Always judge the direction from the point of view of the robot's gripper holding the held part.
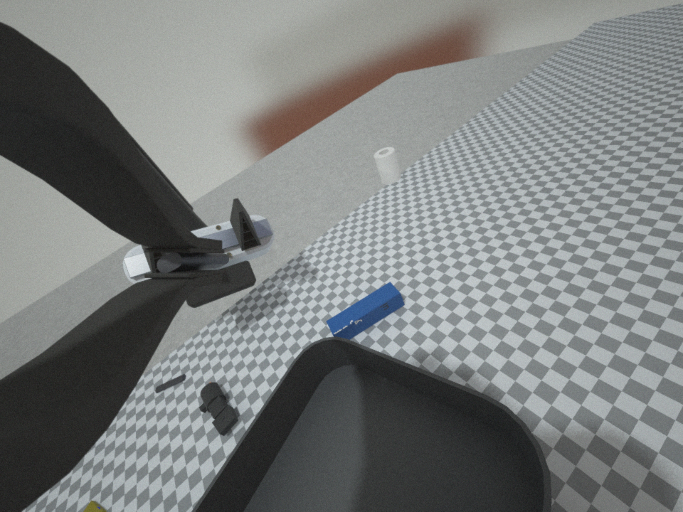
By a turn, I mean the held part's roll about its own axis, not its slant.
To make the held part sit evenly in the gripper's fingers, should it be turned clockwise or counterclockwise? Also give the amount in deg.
Clockwise, 27°
